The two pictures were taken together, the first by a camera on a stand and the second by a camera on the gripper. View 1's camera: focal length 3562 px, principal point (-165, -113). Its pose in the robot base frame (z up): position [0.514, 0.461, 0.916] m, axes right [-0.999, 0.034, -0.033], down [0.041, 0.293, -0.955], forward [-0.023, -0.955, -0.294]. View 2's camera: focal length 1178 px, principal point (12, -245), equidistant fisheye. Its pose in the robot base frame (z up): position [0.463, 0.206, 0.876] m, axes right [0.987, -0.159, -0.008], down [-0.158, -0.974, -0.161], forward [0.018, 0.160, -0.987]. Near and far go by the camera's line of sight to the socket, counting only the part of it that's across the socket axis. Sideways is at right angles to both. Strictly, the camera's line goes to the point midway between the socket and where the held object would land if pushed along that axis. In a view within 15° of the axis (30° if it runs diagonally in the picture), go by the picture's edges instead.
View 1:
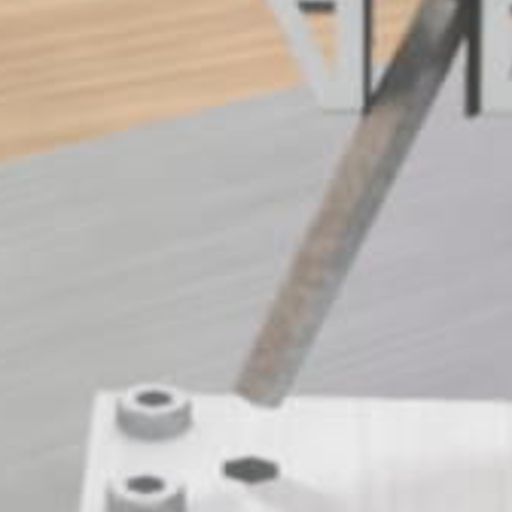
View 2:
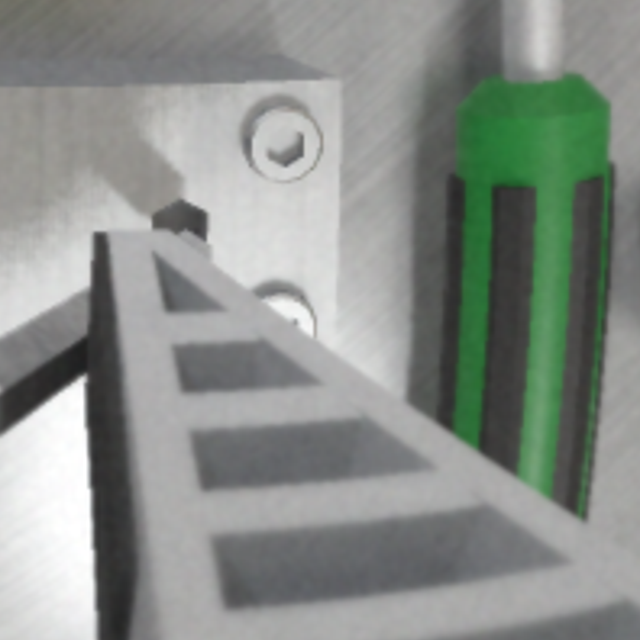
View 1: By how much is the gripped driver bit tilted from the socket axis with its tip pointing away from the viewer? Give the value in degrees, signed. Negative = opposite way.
4

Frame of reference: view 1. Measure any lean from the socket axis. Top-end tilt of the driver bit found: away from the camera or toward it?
The top end is tilted 4° toward the camera.

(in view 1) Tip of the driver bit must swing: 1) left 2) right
2

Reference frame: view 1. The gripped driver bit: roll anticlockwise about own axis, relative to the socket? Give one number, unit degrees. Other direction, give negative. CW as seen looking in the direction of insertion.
0

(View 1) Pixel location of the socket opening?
(250, 470)

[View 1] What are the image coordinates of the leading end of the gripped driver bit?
(255, 395)

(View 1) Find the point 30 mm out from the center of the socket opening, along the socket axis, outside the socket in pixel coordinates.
(251, 152)

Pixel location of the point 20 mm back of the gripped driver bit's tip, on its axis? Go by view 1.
(348, 208)

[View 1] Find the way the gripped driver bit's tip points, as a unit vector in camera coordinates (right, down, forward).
[-0.35, 0.86, 0.38]

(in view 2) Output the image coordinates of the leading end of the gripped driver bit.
(186, 258)

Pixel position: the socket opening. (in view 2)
(179, 228)

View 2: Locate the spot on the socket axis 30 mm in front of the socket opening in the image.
(241, 337)

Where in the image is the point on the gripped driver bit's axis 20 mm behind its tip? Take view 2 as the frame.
(106, 313)

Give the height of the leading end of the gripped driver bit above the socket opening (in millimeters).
6.8

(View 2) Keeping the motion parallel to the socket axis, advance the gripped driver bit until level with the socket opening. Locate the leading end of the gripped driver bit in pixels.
(175, 238)

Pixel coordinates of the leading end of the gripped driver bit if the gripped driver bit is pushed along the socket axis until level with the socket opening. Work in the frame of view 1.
(255, 465)

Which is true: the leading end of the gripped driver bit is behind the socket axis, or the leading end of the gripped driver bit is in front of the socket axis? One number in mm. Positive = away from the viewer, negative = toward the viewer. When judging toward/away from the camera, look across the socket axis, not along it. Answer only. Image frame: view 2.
0.6
